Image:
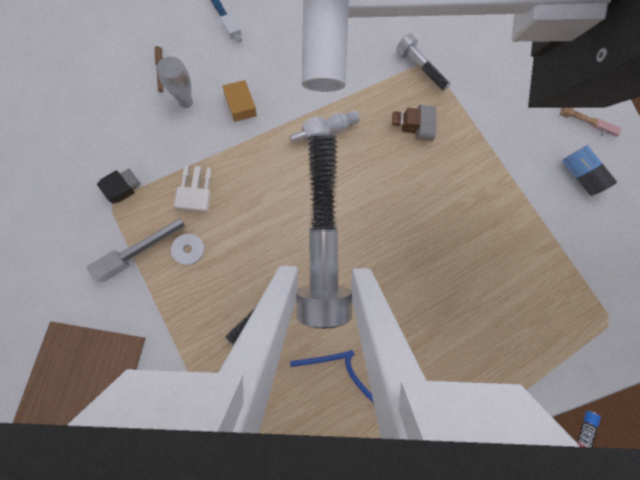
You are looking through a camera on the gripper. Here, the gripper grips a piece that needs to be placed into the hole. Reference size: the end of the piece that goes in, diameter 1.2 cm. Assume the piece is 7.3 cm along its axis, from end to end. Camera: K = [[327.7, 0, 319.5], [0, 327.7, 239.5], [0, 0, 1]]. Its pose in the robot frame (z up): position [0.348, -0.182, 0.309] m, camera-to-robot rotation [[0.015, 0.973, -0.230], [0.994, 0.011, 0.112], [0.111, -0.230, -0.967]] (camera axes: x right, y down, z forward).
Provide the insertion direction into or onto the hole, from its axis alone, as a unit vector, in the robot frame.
[-0.93, 0.00, 0.38]
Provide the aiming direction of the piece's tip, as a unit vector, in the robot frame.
[-0.94, -0.03, 0.33]
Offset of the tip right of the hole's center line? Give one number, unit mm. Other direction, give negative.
0.1
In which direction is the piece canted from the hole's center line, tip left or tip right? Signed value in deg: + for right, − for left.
-2.2
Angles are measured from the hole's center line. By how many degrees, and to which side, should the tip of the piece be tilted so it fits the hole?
2.2° to the right
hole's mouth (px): [323, 85]
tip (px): [322, 135]
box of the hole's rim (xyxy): [306, 79, 340, 90]
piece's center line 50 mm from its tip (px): [323, 263]
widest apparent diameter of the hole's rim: 34 px
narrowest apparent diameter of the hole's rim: 11 px
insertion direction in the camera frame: [0.03, -0.99, -0.15]
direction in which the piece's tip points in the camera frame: [-0.01, -0.99, -0.11]
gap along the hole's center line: 17.8 mm
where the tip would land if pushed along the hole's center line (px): [323, 86]
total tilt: 3.2°
